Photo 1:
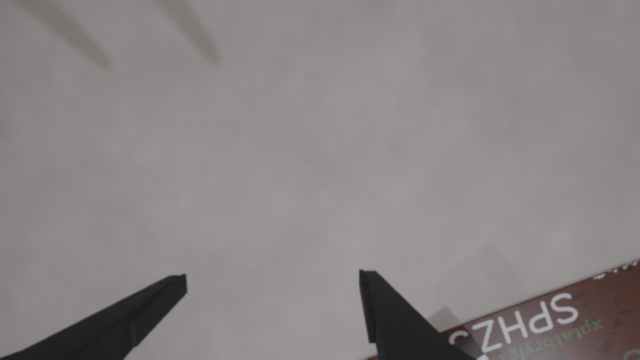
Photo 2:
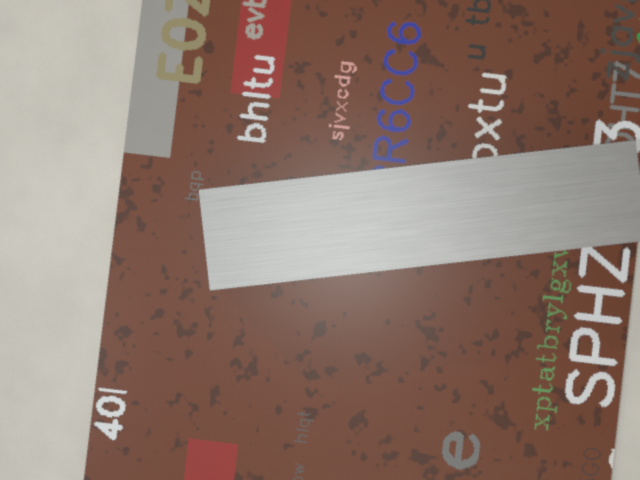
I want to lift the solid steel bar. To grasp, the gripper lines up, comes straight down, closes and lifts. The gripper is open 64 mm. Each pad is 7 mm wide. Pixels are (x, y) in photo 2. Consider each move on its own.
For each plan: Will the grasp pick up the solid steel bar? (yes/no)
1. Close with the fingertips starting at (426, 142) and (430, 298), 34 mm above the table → no
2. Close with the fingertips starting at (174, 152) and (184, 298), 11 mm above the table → no
